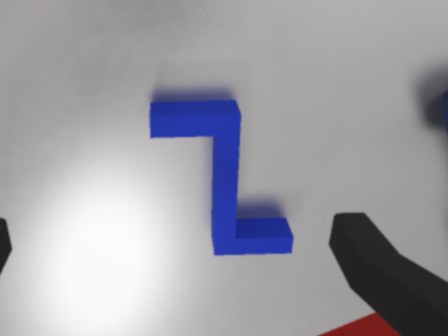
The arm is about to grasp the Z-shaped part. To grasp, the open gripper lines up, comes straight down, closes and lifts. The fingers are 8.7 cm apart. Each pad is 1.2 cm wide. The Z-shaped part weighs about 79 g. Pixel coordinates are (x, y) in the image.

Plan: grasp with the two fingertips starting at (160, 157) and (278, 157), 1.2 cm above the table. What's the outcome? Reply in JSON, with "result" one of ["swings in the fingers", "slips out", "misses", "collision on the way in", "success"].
{"result": "success"}
